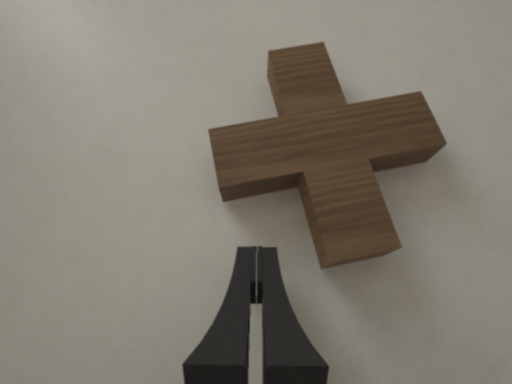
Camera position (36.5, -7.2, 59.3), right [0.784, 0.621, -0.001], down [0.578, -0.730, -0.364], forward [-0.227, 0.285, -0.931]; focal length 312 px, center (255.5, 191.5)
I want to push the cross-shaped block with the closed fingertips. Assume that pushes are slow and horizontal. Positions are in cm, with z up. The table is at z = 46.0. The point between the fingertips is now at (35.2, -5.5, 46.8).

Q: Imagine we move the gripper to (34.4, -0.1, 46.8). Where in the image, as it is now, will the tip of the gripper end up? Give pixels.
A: (316, 150)

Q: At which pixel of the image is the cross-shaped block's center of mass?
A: (322, 146)

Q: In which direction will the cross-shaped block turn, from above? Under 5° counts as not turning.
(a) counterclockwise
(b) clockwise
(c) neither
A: c

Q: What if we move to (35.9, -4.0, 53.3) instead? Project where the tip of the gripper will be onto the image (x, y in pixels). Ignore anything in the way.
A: (324, 167)
